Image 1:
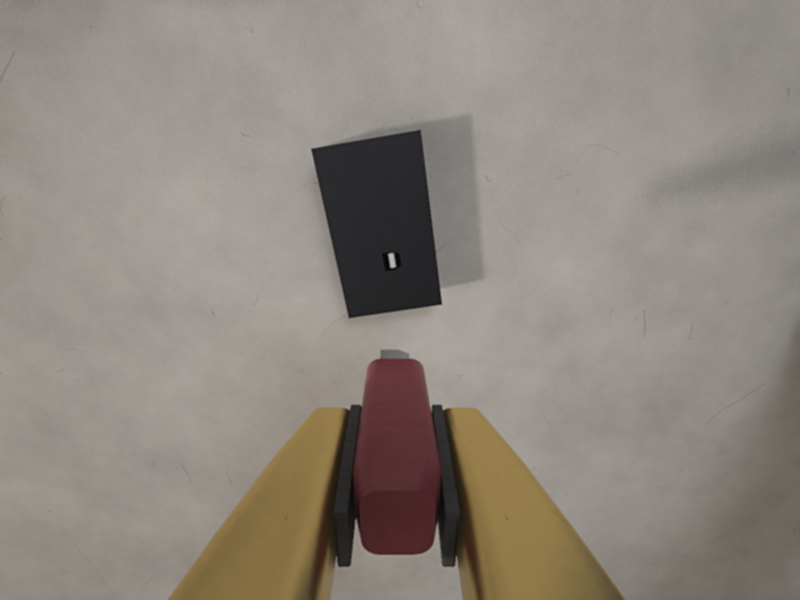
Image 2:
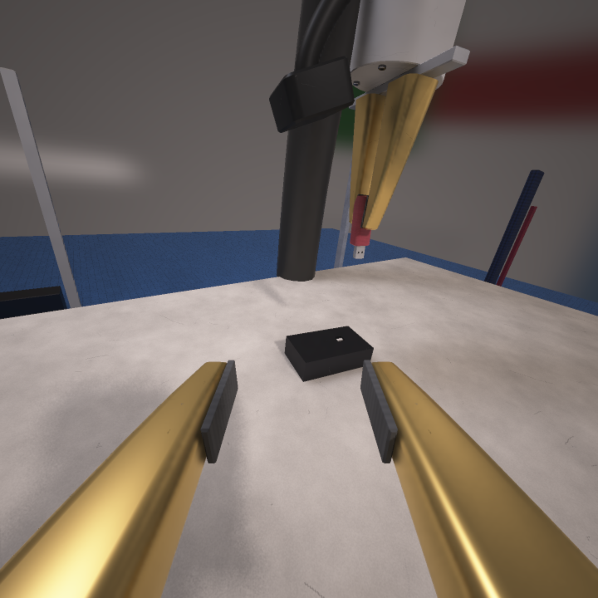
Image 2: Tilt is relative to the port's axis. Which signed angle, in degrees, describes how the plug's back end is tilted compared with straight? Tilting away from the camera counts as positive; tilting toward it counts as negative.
-2°
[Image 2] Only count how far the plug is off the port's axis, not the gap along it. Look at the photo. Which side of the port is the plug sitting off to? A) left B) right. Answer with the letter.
B
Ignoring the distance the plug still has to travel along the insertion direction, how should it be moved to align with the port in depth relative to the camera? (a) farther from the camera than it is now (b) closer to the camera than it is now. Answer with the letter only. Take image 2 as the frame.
b
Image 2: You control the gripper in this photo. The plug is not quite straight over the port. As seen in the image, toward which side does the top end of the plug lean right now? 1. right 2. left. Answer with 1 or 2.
2
